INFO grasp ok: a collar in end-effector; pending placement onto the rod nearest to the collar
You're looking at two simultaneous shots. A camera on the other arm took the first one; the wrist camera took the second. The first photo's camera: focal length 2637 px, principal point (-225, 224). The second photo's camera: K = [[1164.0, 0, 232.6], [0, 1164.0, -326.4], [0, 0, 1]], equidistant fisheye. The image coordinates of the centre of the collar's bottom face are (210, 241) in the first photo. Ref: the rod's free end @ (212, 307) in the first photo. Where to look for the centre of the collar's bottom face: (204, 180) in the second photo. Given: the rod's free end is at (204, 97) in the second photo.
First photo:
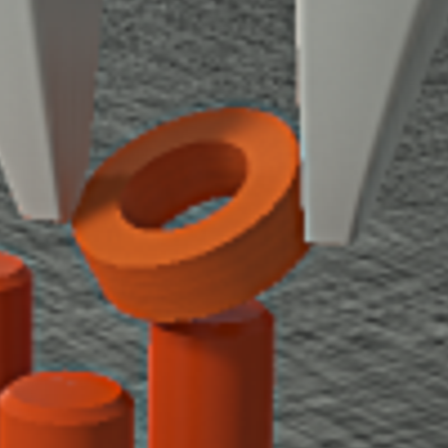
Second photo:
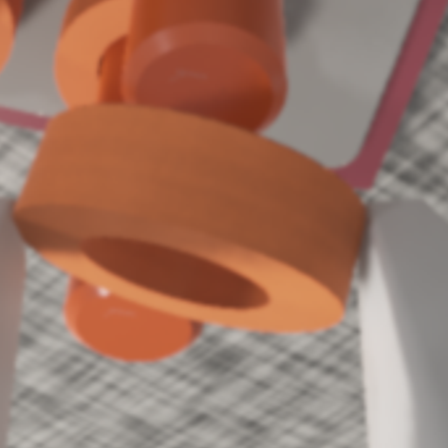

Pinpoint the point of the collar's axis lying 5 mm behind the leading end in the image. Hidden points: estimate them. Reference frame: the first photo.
(196, 212)
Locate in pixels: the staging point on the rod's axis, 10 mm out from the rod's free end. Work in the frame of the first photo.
(213, 232)
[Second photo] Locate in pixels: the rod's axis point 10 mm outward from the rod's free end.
(202, 167)
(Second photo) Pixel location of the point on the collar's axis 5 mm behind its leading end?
(188, 229)
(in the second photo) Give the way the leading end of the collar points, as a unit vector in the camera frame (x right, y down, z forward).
[0.26, -0.67, 0.69]
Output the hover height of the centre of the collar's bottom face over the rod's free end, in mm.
9.4
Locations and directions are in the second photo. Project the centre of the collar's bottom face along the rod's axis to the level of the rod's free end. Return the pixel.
(206, 114)
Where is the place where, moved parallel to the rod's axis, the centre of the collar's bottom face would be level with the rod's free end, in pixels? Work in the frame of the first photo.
(209, 312)
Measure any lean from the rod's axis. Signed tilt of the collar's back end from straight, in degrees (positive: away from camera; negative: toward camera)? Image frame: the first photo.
-22°
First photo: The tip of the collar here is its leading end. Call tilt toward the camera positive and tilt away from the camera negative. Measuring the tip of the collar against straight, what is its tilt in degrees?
-22°
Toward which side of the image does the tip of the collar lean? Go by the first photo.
Right
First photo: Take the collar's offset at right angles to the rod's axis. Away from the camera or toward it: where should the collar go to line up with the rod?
Away from it
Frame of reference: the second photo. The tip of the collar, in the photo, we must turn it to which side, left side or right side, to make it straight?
left
